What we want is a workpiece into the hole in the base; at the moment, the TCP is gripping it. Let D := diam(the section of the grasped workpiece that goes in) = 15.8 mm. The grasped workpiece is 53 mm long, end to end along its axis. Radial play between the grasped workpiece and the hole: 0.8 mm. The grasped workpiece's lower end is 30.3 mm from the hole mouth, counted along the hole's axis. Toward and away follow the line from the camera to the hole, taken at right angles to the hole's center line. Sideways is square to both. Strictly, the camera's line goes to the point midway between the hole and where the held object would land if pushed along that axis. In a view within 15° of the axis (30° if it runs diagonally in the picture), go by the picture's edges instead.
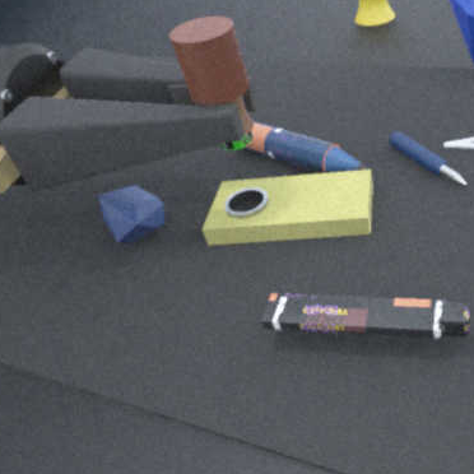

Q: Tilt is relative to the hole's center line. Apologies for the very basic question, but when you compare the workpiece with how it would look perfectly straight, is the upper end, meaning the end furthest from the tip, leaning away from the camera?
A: No
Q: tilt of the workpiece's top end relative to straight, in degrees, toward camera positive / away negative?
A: +3°
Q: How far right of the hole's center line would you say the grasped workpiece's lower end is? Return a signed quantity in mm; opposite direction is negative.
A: 4.2
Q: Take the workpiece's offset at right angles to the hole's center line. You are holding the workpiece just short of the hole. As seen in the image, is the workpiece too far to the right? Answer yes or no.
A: Yes
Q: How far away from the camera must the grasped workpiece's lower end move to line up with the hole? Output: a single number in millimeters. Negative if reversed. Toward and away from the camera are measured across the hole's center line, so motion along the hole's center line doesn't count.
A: -4.3
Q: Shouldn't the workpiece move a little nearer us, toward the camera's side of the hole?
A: Yes
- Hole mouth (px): (246, 200)
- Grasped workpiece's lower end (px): (236, 140)
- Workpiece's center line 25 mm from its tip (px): (221, 92)
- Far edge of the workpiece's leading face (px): (233, 132)
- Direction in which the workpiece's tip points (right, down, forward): [0.10, 0.77, 0.63]
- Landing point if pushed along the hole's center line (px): (252, 193)
